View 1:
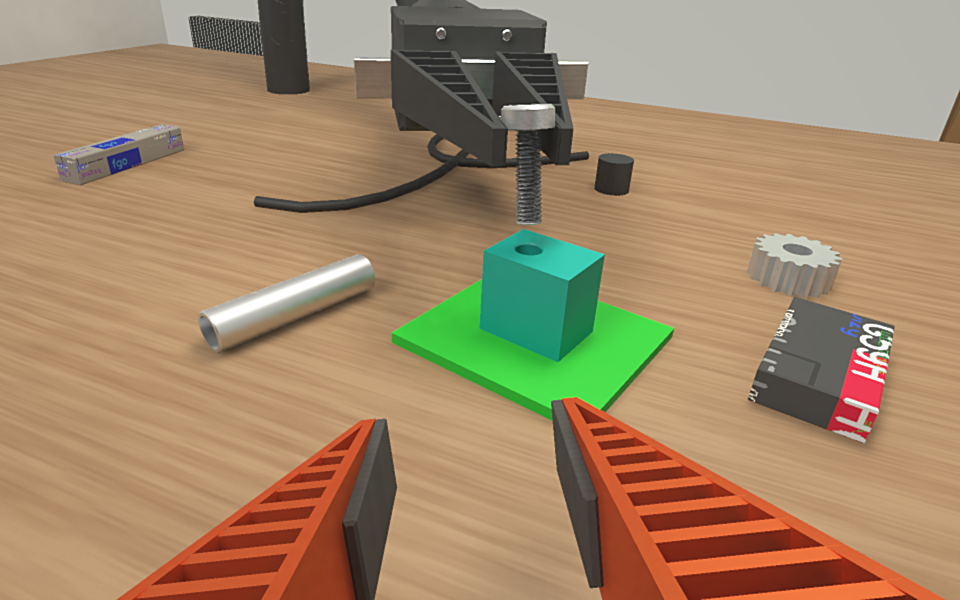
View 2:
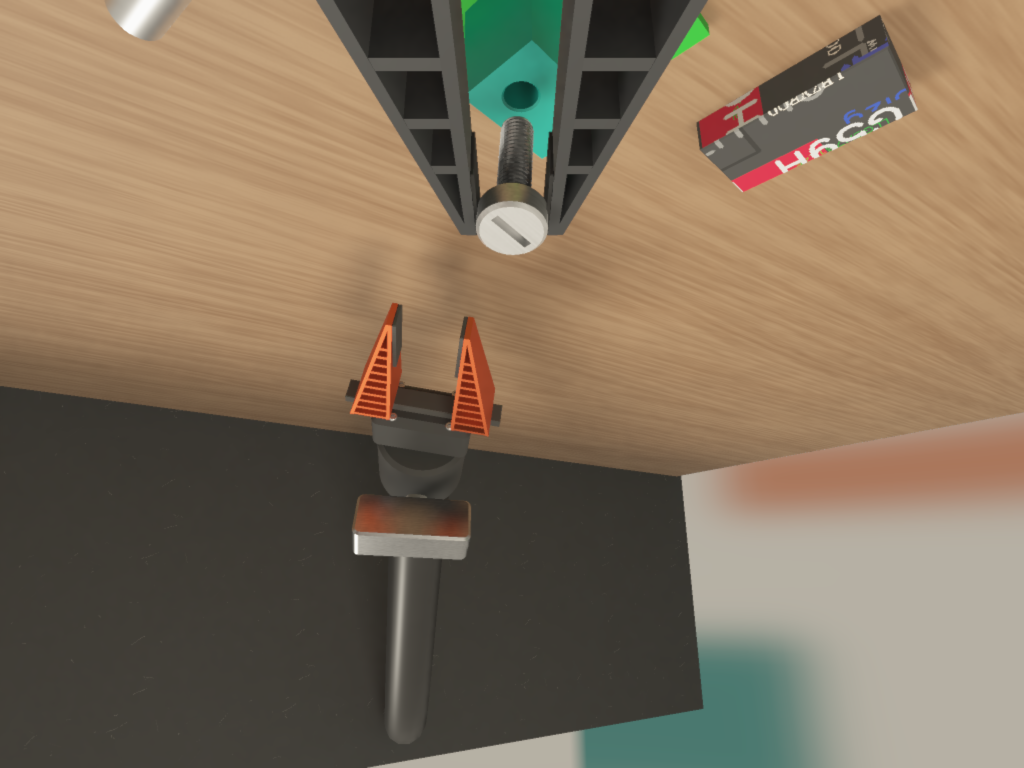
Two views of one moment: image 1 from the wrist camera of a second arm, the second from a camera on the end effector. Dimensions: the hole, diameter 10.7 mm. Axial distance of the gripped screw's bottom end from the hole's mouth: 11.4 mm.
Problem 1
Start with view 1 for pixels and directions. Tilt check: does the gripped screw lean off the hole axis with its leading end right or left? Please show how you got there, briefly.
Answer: Leading end at [529, 222]
30 mm back along its center line: [528, 140]
If it were straight, that would be at [536, 143]
The difference has a component of 8.0 px left
At about 2.8 px/mm, that's 8.0 / 2.8 = 2.9 mm
Its back end leans asin(2.9 / 30) = 6° that way, so its leading end points right
So: Right

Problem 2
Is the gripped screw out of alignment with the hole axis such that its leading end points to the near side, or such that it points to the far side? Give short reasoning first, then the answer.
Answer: Leading end at [529, 222]
30 mm back along its center line: [528, 140]
If it were straight, that would be at [536, 143]
The difference has a component of 4.2 px to the far side
At about 0.76 px/mm, that's 4.2 / 0.76 = 5.5 mm
Its back end leans asin(5.5 / 30) = 11° that way, so its leading end points to the near side
So: Near side

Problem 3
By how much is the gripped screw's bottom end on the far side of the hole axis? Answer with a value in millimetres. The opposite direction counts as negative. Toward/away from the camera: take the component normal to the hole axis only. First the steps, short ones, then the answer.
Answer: View 1: leading end at [529, 222], hole at [528, 248]
View 2: leading end at [517, 129], hole at [521, 97]
Let g be the gap along the axis, d the offset away from view 1's camera, and s the offset to the right in view 1
s ≈ -0.8 mm
In view 1 it looks 9.8 mm out along the axis: 0.91 g + 0.42 d = 9.8
In view 2 it looks 8.8 mm out along the axis: 0.7 g - 0.68 d + 0.21 s = 8.8
Solving: g = 11.4 mm, d = -1.4 mm
So: -1.4

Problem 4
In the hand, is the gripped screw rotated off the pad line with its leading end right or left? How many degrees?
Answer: Right, 2°

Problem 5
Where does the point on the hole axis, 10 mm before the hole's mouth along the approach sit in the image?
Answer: [531, 224]

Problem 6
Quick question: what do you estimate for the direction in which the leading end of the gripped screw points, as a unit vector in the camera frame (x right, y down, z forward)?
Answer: [0.03, 0.95, 0.32]

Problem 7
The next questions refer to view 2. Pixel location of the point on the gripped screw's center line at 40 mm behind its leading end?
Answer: [511, 225]

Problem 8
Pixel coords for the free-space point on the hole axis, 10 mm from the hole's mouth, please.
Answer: [521, 123]

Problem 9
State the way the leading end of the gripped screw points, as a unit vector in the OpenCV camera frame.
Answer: [0.04, -0.86, 0.51]

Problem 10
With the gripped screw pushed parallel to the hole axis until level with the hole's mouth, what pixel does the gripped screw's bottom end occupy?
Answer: [517, 100]

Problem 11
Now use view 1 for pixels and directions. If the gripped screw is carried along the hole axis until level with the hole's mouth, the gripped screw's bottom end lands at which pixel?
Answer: [526, 250]
